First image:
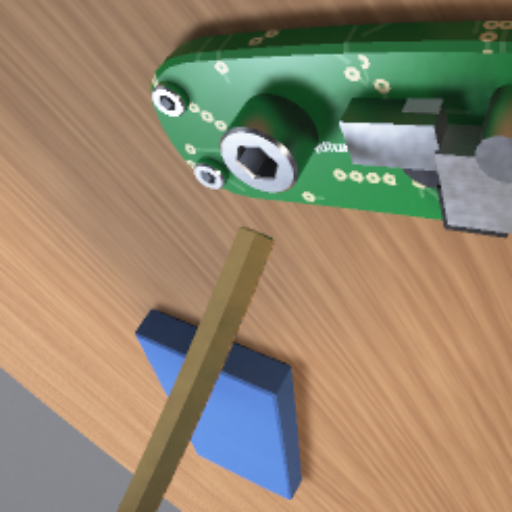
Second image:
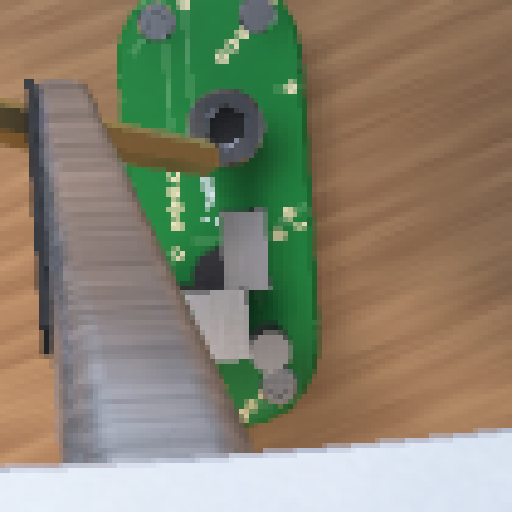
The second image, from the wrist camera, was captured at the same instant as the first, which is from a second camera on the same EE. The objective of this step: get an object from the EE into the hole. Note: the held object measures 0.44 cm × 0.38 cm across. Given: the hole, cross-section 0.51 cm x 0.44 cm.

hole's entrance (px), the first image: (256,163)
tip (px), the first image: (257,232)
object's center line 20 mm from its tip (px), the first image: (183,410)
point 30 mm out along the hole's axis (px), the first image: (104,392)
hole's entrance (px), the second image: (225,127)
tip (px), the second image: (206,158)
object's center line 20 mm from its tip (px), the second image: (115,142)
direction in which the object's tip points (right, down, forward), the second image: [0.60, 0.18, 0.78]
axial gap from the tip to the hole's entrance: 7.6 mm
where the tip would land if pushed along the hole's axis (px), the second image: (207,154)
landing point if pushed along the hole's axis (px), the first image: (288,181)
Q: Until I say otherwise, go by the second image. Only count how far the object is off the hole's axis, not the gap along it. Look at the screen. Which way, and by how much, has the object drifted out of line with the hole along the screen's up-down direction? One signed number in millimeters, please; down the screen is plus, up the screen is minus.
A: +3.3 mm
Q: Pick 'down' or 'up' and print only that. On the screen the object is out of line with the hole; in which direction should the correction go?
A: up
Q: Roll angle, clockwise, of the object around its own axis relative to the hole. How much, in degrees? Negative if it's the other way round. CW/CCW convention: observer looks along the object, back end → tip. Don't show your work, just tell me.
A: 1
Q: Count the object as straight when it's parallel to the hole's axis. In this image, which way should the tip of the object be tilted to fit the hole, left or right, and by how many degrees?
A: Left, 28 degrees
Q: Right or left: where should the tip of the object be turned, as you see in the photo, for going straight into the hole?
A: left
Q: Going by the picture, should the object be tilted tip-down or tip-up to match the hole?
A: tip-up
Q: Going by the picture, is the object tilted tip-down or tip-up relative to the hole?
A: tip-down
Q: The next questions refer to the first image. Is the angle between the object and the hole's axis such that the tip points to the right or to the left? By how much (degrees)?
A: 10 degrees left
